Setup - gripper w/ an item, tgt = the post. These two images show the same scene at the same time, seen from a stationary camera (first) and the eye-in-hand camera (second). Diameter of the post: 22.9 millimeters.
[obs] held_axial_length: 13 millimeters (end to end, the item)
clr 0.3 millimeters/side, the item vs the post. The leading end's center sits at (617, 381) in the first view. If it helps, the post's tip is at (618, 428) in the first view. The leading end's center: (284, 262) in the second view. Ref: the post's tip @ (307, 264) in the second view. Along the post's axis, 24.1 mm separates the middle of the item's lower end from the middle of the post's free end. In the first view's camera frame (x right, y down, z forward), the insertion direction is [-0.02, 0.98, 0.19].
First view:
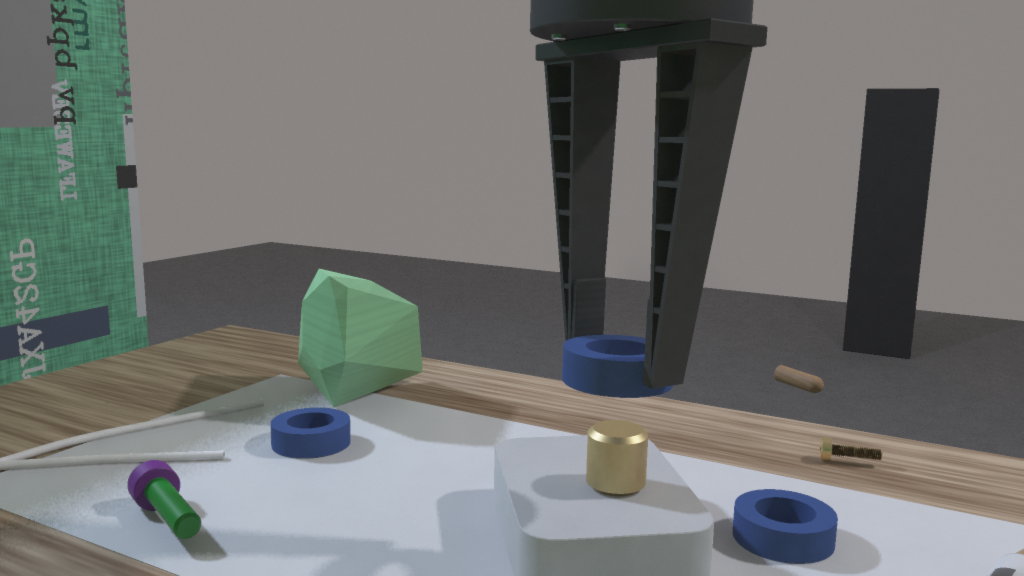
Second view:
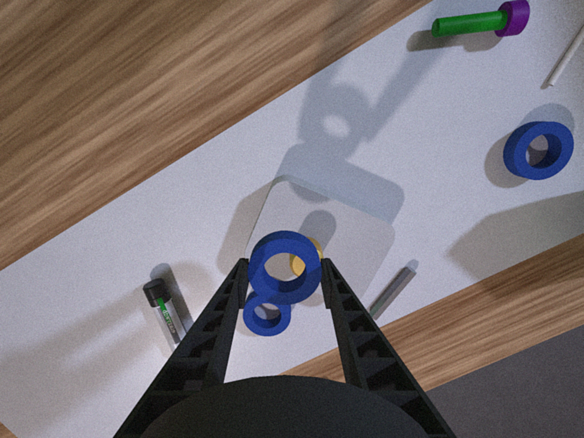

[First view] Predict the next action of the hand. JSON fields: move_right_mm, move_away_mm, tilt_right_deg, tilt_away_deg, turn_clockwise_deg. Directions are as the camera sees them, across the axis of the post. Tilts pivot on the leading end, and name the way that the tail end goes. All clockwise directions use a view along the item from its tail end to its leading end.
{"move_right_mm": 0.9, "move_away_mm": 18.8, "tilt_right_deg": -1, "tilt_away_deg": -2, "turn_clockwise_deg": 0}
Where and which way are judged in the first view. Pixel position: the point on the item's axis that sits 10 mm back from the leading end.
(618, 354)
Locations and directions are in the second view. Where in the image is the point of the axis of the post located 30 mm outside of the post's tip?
(309, 287)
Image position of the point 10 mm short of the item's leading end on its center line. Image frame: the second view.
(284, 270)
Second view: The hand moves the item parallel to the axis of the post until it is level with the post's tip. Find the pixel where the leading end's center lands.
(285, 246)
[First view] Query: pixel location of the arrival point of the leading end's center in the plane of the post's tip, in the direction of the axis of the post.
(614, 446)
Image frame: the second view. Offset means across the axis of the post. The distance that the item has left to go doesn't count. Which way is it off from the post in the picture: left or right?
Left
